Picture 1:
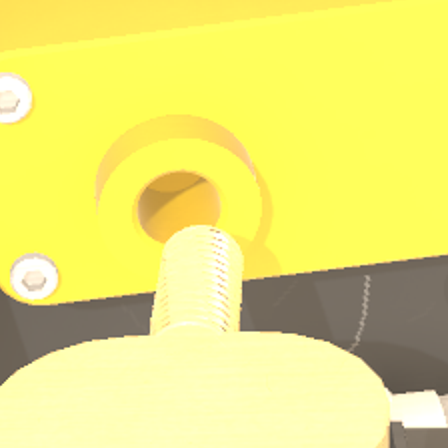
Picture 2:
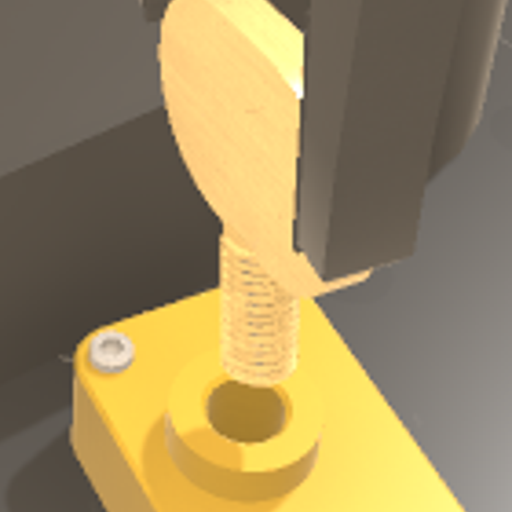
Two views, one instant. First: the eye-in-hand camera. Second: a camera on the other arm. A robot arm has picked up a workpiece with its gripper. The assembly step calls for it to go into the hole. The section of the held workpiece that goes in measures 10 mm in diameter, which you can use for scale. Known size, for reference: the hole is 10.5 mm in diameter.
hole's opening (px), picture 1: x=179, y=212
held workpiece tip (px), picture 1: x=202, y=259
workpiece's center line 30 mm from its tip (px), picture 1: x=186, y=406
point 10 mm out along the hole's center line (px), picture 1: x=187, y=253
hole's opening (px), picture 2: x=246, y=407
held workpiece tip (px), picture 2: x=258, y=360
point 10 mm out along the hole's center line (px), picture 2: x=252, y=358
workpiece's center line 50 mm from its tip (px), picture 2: x=268, y=29
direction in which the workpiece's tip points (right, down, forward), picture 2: [0.04, 0.84, 0.55]
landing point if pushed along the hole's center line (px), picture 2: x=251, y=416
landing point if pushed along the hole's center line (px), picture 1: x=193, y=212
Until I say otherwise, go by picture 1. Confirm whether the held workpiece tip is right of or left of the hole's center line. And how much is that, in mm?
right, 1.6 mm
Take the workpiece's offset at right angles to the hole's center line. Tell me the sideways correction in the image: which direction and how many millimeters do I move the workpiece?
Left, 1.6 mm
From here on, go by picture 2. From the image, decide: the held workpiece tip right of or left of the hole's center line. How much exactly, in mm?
right, 0.8 mm
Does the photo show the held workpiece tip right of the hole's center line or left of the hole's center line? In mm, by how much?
right, 0.8 mm
